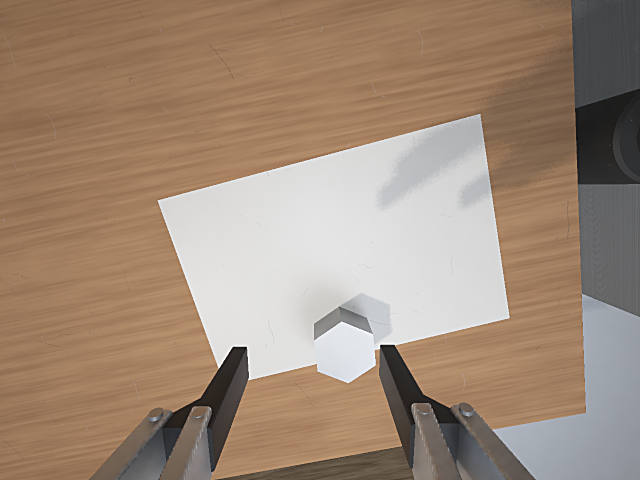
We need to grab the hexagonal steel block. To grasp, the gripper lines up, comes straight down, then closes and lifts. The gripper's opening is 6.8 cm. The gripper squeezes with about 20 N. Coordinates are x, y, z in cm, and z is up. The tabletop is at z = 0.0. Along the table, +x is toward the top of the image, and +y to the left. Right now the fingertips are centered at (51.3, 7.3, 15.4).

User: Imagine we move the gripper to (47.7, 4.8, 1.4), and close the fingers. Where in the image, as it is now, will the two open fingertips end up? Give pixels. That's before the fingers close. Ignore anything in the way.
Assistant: (307, 310) and (373, 309)

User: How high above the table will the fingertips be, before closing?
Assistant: 1.4 cm

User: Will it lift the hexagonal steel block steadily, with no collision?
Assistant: No.

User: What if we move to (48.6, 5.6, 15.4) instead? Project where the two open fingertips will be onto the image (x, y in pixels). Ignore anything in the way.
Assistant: (283, 407) and (410, 405)

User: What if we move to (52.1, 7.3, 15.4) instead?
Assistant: (247, 347) and (380, 345)
